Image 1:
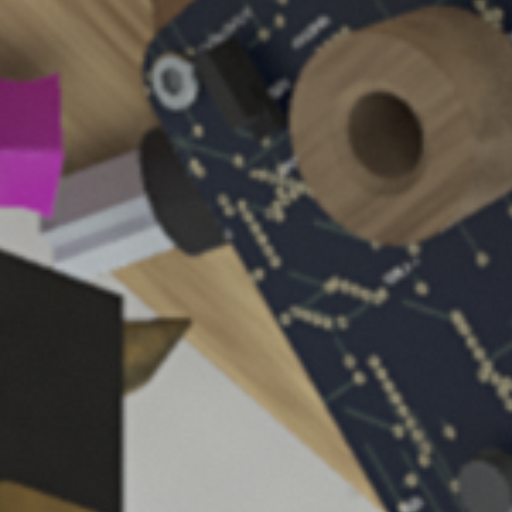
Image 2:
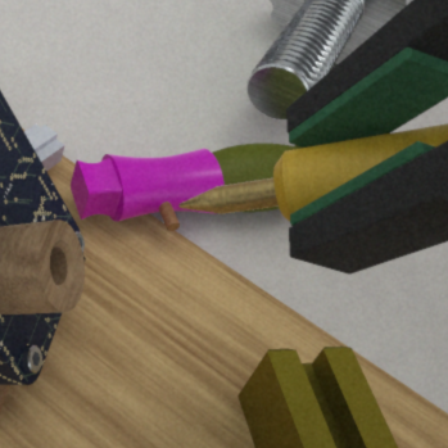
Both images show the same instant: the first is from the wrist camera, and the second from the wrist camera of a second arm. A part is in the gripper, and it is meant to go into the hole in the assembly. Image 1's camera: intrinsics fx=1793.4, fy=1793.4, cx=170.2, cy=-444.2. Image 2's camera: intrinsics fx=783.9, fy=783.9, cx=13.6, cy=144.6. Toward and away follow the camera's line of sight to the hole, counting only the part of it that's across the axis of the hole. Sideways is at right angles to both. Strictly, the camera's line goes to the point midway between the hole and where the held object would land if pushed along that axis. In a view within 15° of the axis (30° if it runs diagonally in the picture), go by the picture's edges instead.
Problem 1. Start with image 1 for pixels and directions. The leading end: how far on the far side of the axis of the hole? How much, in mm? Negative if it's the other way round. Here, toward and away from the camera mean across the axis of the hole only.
7.1
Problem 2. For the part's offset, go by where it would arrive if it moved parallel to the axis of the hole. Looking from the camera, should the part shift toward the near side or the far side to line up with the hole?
Near side
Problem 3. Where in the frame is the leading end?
(188, 321)
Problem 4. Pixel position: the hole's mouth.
(378, 137)
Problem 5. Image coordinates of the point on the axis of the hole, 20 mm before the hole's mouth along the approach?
(255, 194)
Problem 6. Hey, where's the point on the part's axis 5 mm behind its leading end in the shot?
(148, 343)
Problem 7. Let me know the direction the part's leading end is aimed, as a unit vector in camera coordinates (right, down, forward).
[0.60, 0.02, 0.80]
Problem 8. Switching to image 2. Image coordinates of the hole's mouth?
(62, 265)
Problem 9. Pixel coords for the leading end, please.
(179, 205)
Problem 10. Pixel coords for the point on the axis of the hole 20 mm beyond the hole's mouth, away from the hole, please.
(155, 257)
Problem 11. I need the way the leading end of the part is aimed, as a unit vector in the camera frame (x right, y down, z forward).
[-0.85, 0.18, 0.50]
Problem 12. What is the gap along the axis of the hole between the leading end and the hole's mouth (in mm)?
25.1 mm
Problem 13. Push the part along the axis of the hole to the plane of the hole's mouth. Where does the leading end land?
(63, 219)
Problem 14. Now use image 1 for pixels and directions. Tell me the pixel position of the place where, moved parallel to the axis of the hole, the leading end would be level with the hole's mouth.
(350, 235)
